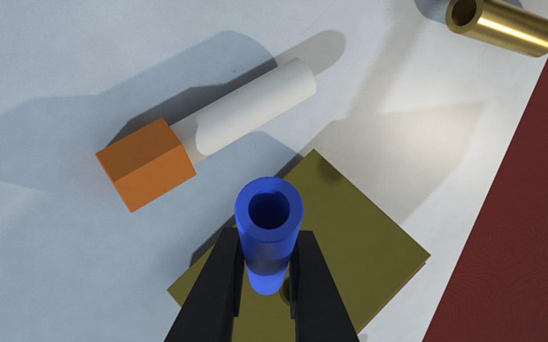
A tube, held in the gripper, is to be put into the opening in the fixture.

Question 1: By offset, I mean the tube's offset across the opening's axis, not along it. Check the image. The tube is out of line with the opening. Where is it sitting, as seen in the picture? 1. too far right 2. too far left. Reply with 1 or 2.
2

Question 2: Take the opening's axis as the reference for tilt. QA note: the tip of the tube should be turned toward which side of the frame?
Right

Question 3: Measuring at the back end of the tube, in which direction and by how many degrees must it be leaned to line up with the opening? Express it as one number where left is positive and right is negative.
+9°
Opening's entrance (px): (297,288)
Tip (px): (266,277)
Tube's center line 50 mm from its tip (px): (266,261)
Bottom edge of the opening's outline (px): (298,304)
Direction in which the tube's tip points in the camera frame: [-0.02, 0.31, 0.95]

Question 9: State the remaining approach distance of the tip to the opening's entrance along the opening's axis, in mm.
Unclear when looking along the axis: probably 40 to 69 mm. A side view would settle it.
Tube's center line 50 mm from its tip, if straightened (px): (246,261)
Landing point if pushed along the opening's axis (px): (278,287)
